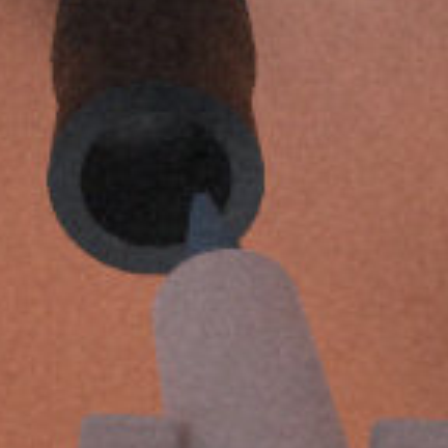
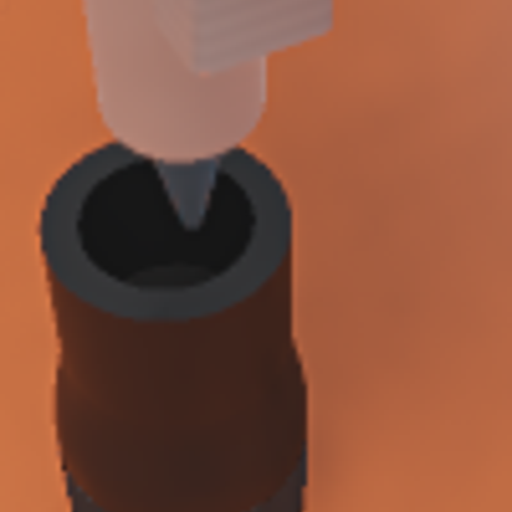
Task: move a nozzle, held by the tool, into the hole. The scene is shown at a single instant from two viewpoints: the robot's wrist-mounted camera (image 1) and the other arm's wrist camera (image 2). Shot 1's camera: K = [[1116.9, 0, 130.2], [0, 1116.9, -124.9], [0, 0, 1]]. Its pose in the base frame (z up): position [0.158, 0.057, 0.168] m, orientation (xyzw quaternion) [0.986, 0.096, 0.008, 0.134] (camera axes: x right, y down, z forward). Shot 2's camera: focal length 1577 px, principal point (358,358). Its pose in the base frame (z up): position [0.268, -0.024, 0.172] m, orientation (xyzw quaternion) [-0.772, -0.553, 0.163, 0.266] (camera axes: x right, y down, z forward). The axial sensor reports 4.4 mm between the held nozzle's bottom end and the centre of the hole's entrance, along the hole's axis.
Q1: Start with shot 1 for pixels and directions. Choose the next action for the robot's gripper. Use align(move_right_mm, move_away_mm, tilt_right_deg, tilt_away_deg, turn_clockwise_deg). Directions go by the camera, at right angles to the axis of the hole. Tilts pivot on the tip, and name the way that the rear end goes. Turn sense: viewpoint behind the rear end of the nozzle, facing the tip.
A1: align(-4.6, 0.2, -4, -3, 0)
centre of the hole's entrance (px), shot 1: (155,181)
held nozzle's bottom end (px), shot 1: (201,199)
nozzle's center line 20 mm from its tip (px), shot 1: (231,334)
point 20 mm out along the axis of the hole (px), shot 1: (158,298)
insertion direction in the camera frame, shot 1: [0.01, -0.27, 0.96]
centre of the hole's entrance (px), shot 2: (166,221)
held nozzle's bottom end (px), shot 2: (192,221)
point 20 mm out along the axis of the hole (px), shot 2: (153,61)
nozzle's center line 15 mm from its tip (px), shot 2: (183,112)
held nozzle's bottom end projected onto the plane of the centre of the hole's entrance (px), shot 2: (194,252)
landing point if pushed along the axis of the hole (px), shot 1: (199,177)
